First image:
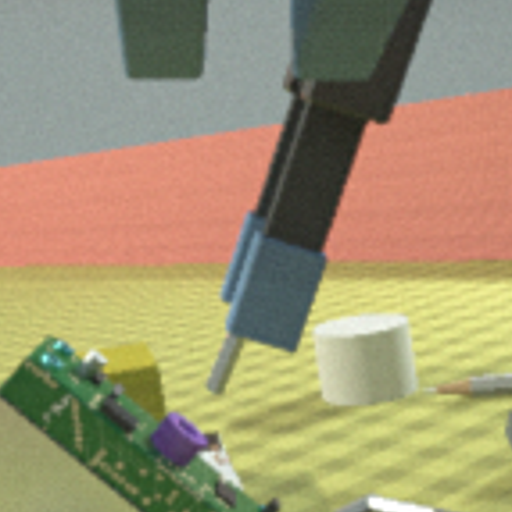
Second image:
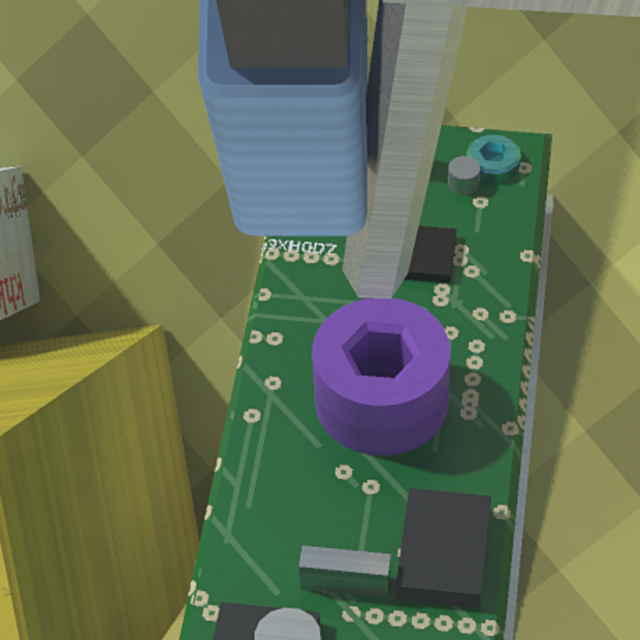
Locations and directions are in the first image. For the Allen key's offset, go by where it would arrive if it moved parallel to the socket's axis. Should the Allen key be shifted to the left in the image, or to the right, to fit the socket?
It should be shifted to the right.
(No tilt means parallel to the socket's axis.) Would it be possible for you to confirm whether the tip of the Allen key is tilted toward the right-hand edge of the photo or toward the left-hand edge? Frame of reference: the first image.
It is tilted toward the right-hand edge.
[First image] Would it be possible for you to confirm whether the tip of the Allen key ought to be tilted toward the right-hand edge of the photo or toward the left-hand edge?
It ought to be tilted toward the left-hand edge.
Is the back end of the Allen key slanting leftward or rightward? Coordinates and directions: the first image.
It slants leftward.
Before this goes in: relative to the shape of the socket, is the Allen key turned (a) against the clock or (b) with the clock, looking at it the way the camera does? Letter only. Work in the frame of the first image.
a
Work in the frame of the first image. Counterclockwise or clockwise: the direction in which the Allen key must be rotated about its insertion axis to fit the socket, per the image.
clockwise
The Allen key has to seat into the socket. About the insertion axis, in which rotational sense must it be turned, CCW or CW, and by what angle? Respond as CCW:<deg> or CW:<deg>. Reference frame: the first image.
CW:7
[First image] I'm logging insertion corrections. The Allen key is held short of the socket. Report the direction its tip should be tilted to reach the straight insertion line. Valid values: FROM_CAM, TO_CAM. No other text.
TO_CAM
